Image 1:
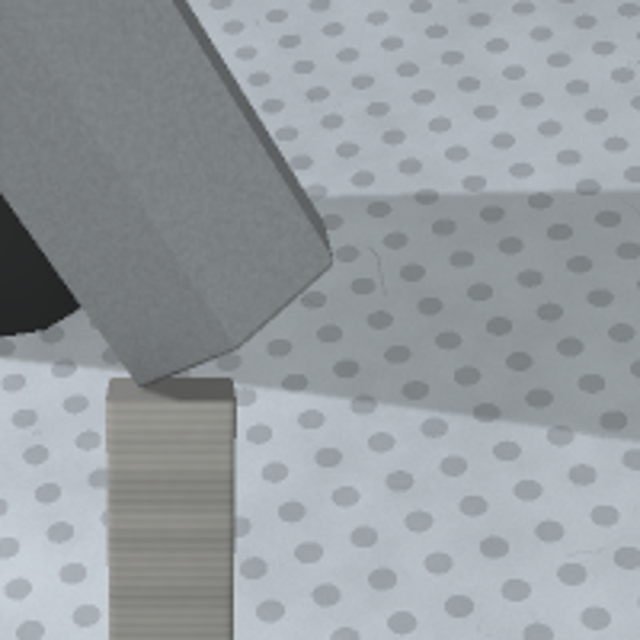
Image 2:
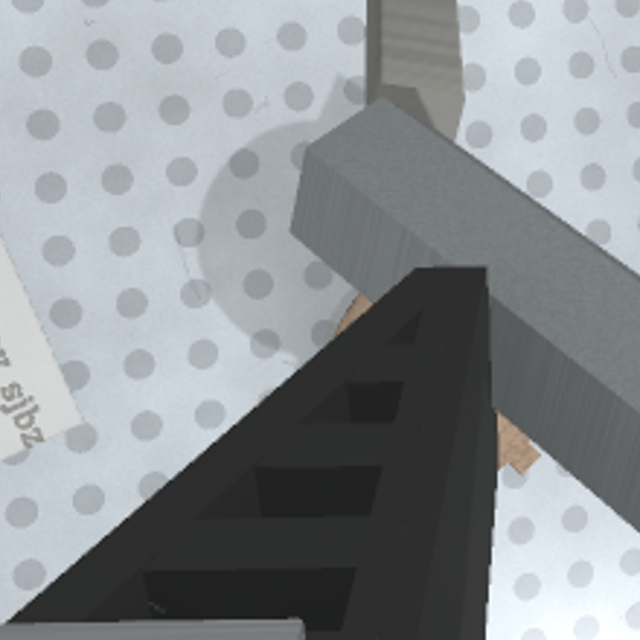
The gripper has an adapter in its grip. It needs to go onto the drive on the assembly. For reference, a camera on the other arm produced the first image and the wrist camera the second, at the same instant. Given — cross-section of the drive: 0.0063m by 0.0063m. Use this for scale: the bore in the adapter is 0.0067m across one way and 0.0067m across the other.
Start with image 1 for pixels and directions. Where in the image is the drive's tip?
(171, 389)

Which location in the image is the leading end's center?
(235, 308)

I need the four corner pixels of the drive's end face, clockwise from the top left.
(109, 377), (232, 377), (236, 401), (105, 401)

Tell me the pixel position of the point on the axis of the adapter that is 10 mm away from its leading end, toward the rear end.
(123, 138)

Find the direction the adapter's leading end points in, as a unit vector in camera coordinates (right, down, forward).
[0.56, 0.71, 0.43]

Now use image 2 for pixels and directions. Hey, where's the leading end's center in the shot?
(362, 177)

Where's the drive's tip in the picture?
(414, 125)

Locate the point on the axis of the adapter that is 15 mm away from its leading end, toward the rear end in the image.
(493, 280)

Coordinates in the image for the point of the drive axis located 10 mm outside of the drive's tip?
(417, 207)

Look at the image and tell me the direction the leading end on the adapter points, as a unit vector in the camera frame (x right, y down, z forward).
[-0.68, -0.42, 0.60]

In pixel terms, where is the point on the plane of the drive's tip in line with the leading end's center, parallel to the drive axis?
(362, 149)

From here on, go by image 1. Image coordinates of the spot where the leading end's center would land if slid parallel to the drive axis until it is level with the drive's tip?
(234, 379)

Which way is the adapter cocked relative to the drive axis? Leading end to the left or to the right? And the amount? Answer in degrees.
34° right

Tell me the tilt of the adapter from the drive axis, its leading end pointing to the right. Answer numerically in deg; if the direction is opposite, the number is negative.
34

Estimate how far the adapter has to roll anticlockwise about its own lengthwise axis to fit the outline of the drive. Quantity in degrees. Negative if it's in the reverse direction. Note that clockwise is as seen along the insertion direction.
3

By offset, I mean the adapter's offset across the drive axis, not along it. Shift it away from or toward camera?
Toward

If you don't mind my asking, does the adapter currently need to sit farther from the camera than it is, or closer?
closer

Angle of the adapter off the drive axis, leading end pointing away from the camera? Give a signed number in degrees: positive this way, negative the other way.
10

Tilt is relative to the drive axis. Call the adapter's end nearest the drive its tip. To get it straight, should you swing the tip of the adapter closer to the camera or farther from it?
closer

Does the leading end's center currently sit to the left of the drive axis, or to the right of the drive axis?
right

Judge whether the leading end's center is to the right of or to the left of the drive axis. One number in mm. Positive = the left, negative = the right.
-3.2

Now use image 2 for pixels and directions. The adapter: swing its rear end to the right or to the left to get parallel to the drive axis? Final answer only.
left

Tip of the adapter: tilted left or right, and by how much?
Left by 35°

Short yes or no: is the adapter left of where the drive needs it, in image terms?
Yes

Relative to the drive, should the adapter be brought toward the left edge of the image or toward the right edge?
It should be brought toward the right edge.

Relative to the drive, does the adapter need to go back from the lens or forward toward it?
Forward toward the lens, 2.0 mm.
